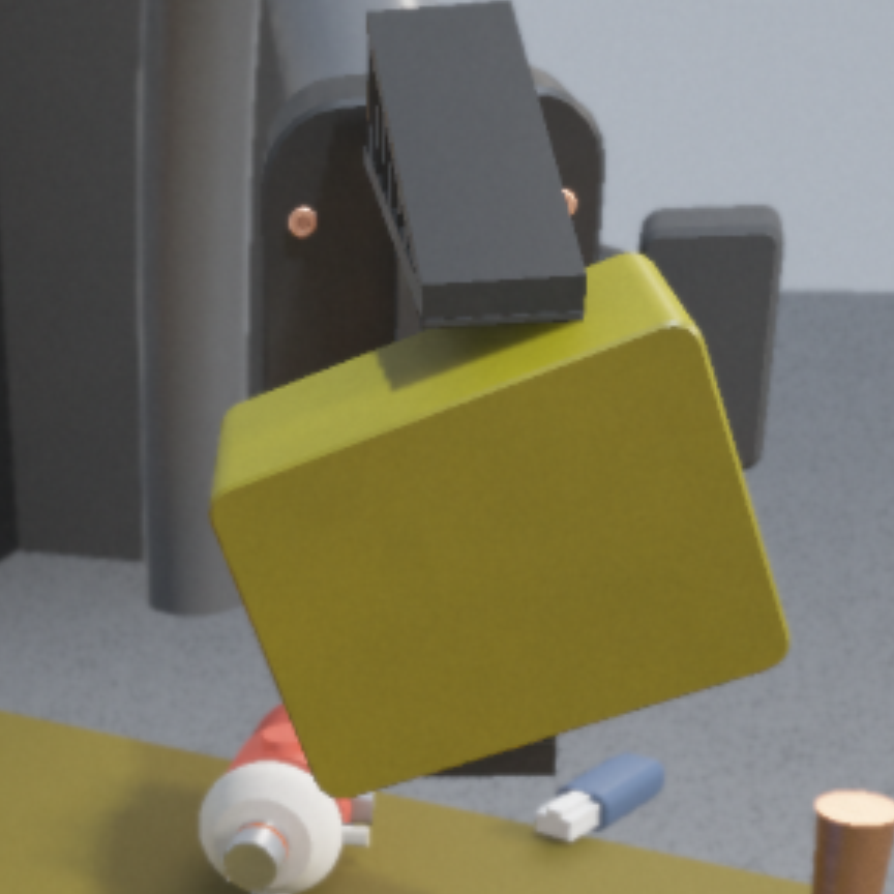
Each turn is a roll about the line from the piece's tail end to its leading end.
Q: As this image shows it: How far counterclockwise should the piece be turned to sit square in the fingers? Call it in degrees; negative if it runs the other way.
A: -20
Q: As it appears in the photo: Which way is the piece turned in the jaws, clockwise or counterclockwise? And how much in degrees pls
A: Counterclockwise, 20°
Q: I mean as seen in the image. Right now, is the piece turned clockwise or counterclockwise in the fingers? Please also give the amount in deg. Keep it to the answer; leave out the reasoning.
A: Counterclockwise, 20°
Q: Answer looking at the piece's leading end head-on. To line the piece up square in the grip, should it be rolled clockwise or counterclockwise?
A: Clockwise
